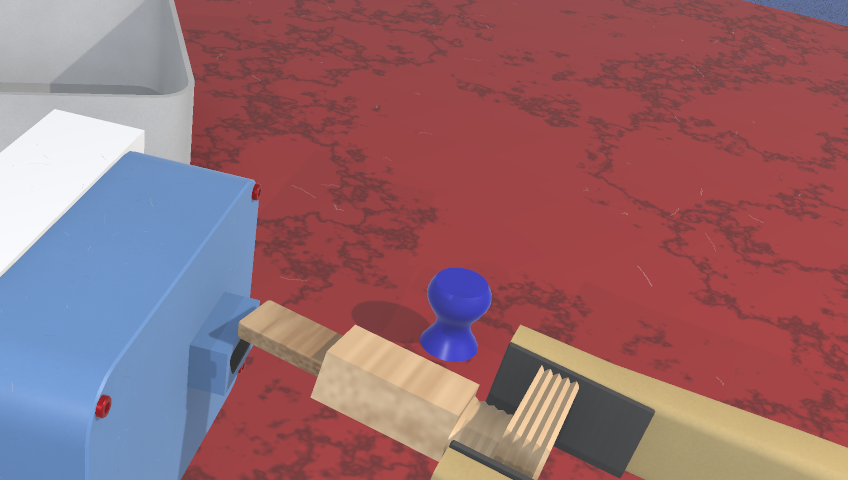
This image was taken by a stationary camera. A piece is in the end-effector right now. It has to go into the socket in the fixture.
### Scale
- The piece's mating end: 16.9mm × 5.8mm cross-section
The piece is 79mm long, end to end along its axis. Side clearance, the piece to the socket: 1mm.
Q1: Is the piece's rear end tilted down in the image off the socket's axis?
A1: Yes
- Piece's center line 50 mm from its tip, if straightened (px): [447, 368]
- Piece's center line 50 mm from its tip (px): [431, 408]
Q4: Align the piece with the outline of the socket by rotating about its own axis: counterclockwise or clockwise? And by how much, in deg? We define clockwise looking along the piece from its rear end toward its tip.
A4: Counterclockwise, 11°
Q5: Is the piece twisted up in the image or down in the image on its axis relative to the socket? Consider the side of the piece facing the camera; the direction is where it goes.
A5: Up
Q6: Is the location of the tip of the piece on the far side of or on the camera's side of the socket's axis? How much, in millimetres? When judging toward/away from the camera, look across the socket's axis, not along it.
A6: Camera's side, 4.9 mm
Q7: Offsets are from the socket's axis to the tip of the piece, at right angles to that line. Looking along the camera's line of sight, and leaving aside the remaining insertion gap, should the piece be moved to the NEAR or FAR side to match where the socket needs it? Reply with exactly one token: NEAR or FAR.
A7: FAR
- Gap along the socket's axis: 1.4 mm
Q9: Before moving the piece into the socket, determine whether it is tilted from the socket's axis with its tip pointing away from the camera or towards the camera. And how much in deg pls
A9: Away, 4°
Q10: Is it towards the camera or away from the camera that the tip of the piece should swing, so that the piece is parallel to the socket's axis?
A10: Towards
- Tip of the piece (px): [251, 319]
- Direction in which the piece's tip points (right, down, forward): [-0.89, -0.41, 0.18]
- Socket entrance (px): [242, 347]
